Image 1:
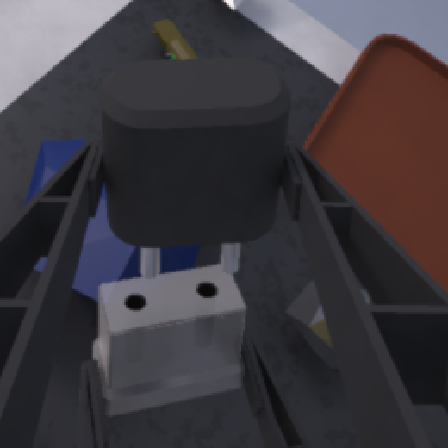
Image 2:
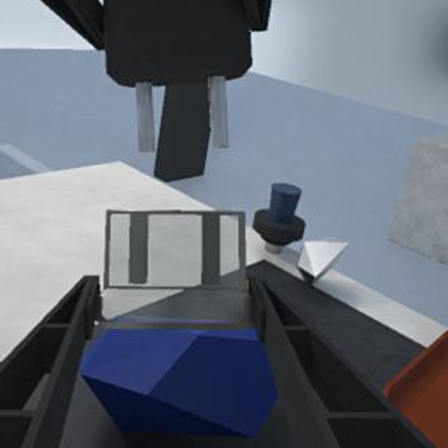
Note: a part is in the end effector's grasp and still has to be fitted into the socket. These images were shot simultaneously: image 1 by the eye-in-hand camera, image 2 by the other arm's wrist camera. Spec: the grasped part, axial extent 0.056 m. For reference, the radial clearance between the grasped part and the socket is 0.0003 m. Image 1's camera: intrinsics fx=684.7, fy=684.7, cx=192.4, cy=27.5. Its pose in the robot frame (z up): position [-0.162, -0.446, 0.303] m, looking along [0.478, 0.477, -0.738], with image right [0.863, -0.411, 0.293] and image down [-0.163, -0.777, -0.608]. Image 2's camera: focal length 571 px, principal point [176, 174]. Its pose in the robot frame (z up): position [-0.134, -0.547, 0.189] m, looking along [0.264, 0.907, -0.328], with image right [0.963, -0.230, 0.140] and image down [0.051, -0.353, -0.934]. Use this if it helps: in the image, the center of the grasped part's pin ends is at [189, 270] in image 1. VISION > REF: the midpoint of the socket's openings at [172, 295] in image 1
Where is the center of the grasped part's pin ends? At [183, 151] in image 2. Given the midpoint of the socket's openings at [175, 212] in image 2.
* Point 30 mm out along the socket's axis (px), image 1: [177, 202]
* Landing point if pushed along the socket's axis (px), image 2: [182, 210]
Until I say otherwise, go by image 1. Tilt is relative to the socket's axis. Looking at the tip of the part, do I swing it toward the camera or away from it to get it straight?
Toward
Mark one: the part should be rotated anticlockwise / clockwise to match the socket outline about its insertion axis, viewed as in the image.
anticlockwise
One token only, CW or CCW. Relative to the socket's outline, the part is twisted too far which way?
CW
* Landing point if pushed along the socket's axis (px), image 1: [186, 316]
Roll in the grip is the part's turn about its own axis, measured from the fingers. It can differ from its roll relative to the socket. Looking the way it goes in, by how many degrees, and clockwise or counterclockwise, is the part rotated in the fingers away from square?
It's rotated 5° counterclockwise away from square.
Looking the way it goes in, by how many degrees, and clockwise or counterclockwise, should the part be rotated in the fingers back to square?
It should be rotated 5° clockwise back to square.
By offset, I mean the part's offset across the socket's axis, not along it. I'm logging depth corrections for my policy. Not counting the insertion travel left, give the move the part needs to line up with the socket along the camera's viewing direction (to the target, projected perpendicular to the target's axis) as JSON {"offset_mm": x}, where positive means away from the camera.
{"offset_mm": 6.3}
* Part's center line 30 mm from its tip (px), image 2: [177, 35]
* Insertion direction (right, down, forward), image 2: [-0.01, 0.99, -0.15]
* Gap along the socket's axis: 15.2 mm
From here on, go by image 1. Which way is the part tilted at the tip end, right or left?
Right
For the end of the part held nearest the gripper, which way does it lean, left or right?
left
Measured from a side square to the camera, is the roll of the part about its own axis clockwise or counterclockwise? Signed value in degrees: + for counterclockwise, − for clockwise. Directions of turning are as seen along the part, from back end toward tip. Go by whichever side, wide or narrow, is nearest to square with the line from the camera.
7
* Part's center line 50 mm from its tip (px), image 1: [195, 105]
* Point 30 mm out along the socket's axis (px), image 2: [176, 102]
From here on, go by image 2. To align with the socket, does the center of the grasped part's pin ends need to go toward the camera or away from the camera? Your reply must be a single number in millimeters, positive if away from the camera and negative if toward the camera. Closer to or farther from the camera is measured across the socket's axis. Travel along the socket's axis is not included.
7.2
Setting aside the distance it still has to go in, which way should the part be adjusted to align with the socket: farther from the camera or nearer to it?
Farther
